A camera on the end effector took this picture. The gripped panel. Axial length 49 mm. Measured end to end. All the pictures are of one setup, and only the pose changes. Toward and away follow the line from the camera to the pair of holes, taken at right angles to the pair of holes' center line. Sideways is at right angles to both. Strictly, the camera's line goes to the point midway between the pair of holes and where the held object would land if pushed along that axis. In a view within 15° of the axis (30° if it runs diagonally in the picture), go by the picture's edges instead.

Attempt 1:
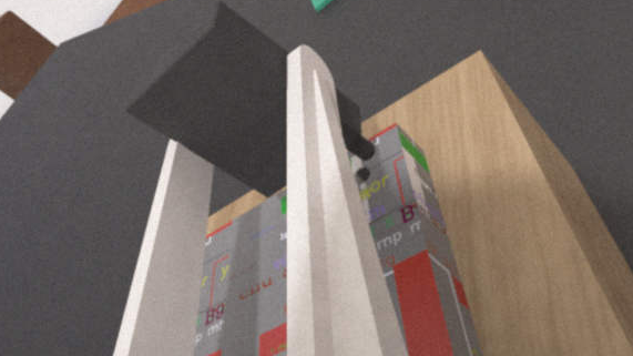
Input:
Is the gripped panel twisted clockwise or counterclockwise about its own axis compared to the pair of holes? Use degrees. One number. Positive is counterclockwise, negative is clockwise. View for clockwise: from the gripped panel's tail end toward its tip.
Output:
-5
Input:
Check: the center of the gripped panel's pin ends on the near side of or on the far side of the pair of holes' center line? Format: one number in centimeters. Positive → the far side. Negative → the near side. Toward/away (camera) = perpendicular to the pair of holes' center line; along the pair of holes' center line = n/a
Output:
-0.05
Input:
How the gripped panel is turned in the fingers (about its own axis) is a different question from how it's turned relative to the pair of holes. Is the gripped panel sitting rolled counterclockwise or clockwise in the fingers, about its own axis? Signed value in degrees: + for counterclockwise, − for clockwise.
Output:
-5
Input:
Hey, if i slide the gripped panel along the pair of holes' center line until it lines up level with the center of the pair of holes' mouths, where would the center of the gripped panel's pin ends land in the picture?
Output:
x=345, y=177

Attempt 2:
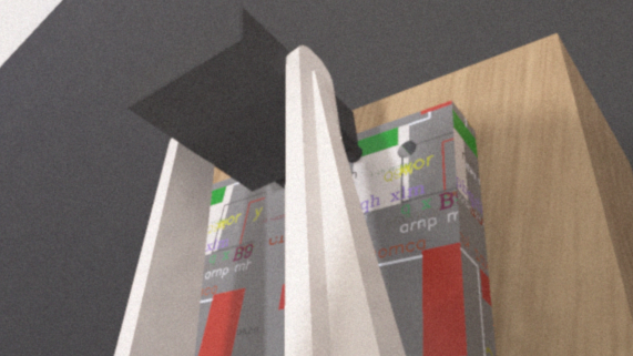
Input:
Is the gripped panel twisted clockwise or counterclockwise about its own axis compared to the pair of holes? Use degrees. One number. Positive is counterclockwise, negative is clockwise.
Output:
8
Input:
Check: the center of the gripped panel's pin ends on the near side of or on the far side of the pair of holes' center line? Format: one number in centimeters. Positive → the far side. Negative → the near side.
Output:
0.72
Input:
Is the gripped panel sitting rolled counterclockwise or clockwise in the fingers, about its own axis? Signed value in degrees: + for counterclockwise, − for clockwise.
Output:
-5
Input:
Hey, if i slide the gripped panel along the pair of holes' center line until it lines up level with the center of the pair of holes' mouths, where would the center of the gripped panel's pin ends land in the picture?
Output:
x=328, y=175
